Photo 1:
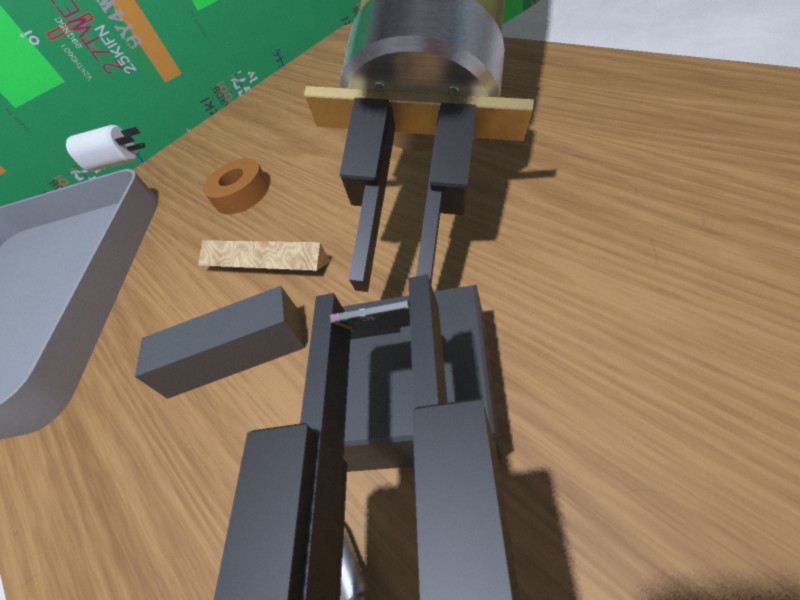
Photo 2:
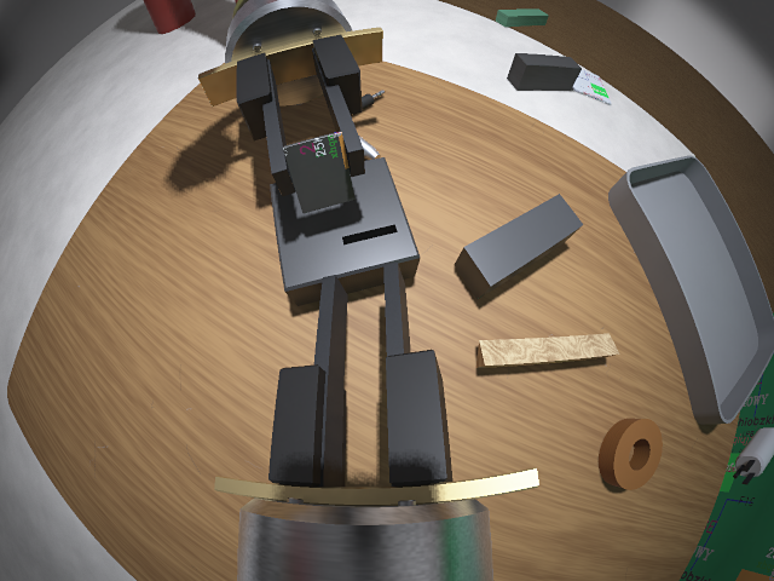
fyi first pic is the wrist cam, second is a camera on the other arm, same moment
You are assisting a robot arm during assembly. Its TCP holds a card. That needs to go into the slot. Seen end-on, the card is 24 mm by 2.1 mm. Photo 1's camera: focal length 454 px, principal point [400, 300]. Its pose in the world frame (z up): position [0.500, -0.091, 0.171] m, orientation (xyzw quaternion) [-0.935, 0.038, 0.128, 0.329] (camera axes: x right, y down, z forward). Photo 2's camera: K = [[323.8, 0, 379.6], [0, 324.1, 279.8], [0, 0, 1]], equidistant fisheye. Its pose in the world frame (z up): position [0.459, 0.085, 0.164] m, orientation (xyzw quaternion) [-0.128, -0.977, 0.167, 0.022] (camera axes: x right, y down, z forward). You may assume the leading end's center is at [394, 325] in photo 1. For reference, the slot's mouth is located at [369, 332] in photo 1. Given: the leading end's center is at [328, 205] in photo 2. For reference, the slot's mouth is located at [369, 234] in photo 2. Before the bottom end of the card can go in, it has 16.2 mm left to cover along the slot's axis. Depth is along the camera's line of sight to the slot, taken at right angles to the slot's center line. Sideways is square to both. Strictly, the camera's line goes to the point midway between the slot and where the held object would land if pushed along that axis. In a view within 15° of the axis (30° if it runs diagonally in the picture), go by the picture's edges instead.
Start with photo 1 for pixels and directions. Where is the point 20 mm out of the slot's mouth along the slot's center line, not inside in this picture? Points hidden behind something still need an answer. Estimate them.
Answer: [352, 302]
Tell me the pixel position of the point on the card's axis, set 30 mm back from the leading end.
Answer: [370, 312]
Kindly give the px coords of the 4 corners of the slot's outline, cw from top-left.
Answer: [339, 332], [400, 323], [400, 332], [338, 341]
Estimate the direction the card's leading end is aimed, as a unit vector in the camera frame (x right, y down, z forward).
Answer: [0.23, 0.19, 0.95]
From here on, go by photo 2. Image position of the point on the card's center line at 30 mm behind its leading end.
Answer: [313, 143]
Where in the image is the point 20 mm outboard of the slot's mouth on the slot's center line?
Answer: [368, 212]
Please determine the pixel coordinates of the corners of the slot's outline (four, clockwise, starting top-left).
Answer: [341, 237], [395, 224], [397, 232], [343, 245]
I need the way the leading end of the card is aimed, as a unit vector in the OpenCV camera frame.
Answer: [0.13, 0.71, 0.70]
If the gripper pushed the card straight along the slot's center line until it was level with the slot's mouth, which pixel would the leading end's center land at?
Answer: [333, 223]
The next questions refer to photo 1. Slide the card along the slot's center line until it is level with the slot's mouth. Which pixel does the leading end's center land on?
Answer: [406, 349]
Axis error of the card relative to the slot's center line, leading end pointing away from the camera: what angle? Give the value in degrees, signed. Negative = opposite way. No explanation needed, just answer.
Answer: 25.1
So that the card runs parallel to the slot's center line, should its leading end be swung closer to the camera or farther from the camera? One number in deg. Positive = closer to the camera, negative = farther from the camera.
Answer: 25.1
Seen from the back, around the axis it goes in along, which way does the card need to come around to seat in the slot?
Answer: Clockwise
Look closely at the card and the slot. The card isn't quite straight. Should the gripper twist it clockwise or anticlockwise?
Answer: clockwise
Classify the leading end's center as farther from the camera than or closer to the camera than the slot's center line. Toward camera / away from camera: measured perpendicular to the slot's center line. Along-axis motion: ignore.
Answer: closer
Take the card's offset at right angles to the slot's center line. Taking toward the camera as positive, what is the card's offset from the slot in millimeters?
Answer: 16.1 mm
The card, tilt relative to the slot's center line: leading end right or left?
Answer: right
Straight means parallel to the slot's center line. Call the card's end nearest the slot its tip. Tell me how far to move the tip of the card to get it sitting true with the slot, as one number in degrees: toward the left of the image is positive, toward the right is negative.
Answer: 10.4°
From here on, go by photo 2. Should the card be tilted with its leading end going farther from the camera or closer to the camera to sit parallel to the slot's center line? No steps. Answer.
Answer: farther
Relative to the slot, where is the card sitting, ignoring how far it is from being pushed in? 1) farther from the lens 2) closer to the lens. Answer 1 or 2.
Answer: 1
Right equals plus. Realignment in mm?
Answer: 16.4 mm
